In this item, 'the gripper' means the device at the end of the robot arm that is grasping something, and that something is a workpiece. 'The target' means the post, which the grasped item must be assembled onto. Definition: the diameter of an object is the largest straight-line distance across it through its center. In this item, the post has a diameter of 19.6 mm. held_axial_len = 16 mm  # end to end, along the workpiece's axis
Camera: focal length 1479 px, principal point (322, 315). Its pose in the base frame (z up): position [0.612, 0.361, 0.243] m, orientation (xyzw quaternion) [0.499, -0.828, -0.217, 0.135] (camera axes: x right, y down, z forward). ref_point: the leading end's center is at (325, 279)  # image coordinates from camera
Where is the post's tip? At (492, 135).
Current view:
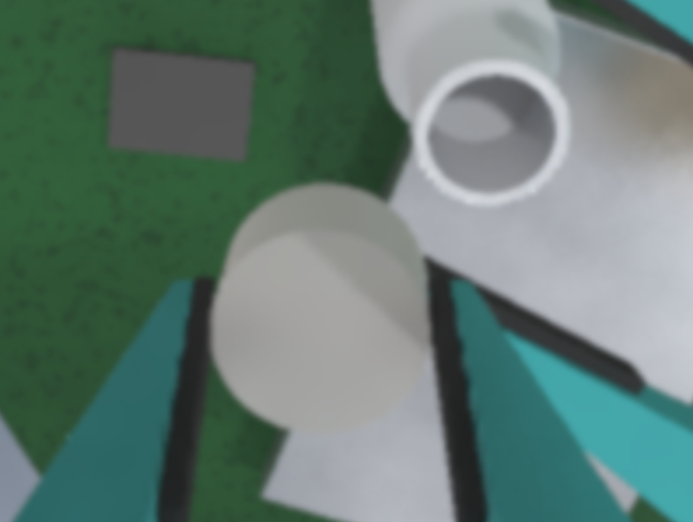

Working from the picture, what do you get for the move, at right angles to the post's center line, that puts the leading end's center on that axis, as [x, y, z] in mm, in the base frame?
[-3.1, -22.0, 0.0]

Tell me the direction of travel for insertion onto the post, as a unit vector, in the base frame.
[0.00, 0.00, -1.00]

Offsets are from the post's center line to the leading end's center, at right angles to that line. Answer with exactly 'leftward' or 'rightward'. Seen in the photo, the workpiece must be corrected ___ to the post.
rightward

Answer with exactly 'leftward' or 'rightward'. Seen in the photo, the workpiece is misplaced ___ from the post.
leftward

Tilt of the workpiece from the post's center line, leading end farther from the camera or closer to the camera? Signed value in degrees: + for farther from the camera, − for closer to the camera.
8

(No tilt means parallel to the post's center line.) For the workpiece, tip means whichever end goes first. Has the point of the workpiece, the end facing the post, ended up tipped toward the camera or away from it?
Away from it

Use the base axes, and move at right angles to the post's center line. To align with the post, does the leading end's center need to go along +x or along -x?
-x

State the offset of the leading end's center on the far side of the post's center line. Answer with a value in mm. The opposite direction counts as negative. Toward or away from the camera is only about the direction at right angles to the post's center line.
4.1

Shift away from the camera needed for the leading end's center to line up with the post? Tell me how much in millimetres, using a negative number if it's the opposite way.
-4.1

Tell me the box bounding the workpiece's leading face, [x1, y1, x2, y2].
[226, 183, 425, 370]

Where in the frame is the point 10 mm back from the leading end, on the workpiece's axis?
(322, 312)

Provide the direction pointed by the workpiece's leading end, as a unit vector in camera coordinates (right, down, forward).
[0.04, -0.37, 0.93]

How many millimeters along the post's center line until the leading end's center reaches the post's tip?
23.8 mm

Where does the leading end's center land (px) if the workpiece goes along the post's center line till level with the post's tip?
(323, 190)

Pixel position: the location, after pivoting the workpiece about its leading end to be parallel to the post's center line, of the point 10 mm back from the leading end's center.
(326, 323)
